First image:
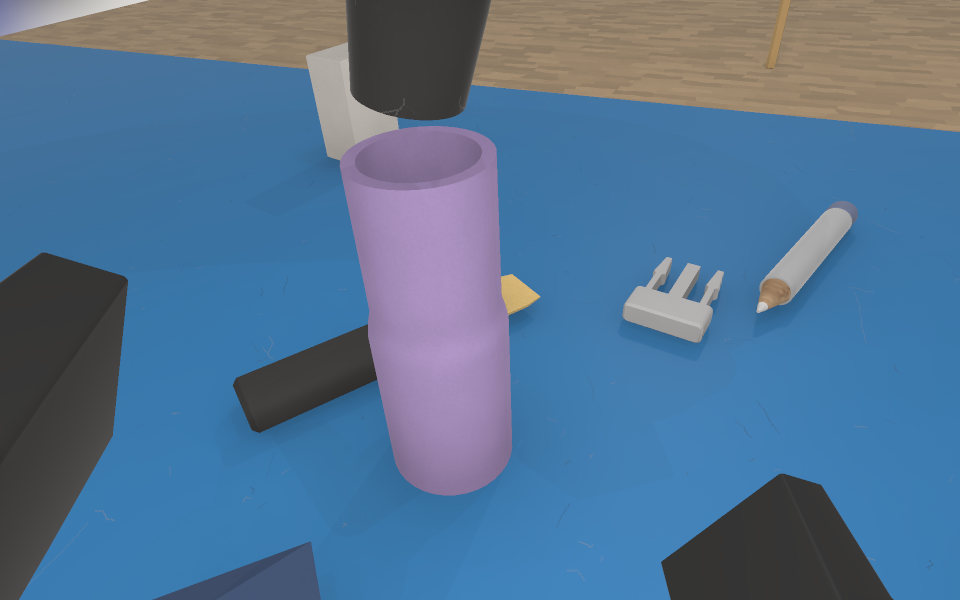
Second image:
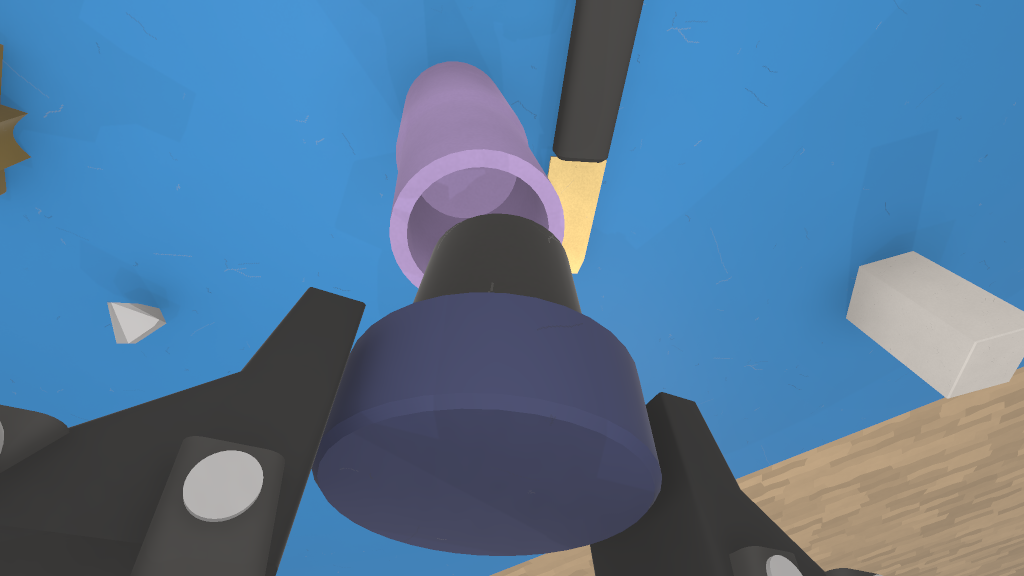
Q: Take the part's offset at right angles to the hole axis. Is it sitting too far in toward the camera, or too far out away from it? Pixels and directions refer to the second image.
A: Too far out away from it

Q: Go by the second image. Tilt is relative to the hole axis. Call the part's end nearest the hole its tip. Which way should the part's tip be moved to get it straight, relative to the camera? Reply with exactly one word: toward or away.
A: away

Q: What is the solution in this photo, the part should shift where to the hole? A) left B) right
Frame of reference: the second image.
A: A

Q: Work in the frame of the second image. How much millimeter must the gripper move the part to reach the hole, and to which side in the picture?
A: 2.4 mm to the left

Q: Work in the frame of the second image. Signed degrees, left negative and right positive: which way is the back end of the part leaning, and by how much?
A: -11°

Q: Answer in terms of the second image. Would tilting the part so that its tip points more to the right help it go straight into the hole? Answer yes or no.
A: no

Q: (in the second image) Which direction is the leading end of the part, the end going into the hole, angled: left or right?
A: right
